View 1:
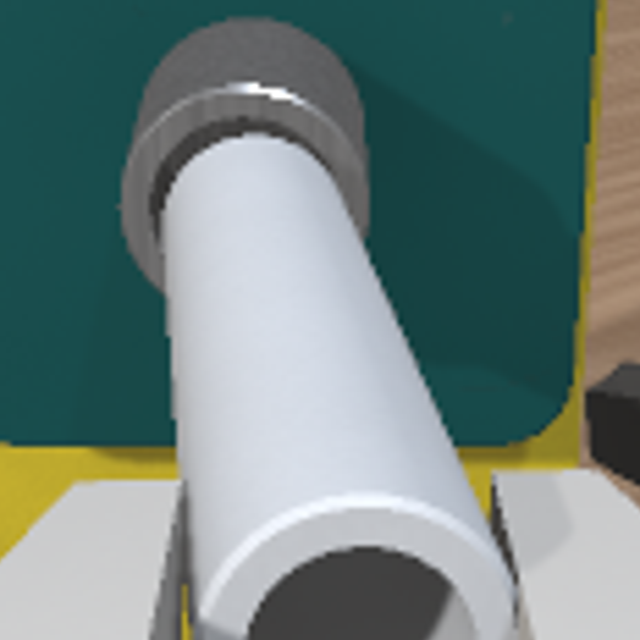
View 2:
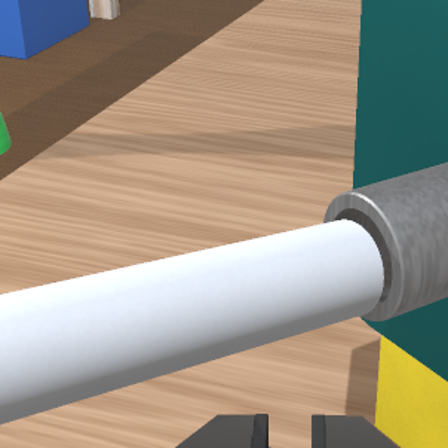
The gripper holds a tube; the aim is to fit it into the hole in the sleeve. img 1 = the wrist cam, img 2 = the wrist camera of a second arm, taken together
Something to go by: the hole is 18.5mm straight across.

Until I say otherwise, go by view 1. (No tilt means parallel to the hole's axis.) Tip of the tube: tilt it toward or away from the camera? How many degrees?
Toward, 7°
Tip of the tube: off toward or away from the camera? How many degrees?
Away, 7°
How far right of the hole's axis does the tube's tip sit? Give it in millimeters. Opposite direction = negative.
1
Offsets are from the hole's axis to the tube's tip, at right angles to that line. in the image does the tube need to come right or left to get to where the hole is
left
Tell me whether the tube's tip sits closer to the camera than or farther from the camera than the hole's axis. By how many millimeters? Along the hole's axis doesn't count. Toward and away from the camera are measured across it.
1 mm farther
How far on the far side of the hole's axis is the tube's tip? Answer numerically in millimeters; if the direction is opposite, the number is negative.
1
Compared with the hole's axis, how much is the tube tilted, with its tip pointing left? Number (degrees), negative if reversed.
4
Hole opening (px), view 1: (244,209)
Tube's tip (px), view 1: (254,226)
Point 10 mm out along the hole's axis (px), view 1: (241,245)
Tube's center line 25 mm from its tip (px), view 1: (270,291)
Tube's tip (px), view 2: (349,268)
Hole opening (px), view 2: (359,258)
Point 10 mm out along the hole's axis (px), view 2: (315,273)
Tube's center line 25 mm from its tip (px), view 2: (239,297)
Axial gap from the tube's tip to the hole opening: 3 mm
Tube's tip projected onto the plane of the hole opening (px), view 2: (363,263)
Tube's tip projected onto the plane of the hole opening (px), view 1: (254,216)
